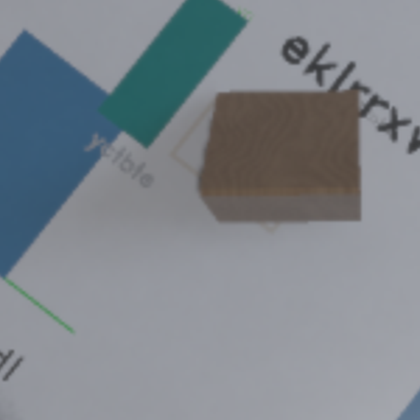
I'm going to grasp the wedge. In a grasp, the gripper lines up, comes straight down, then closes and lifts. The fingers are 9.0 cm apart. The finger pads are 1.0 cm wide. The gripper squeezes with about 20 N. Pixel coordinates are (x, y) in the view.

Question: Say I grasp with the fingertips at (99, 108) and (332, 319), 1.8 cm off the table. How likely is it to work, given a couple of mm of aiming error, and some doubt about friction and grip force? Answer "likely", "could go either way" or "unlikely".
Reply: unlikely
